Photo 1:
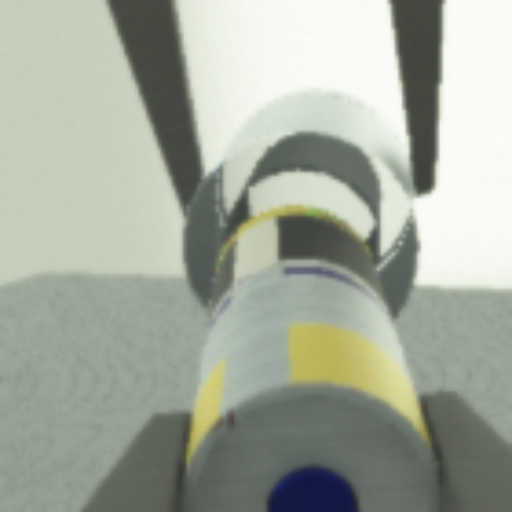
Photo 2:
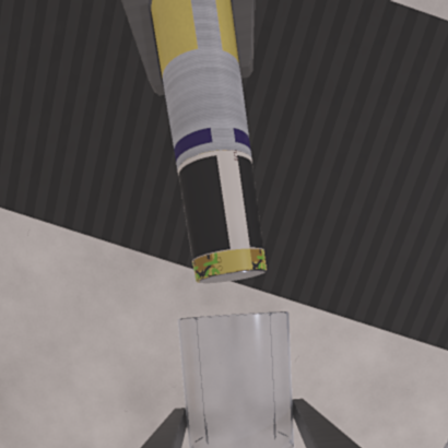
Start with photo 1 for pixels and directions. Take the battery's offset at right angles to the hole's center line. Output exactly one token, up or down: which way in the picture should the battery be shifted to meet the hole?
up
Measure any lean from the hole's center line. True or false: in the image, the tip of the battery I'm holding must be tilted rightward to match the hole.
True
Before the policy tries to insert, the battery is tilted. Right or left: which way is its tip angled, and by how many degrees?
Left, 5 degrees
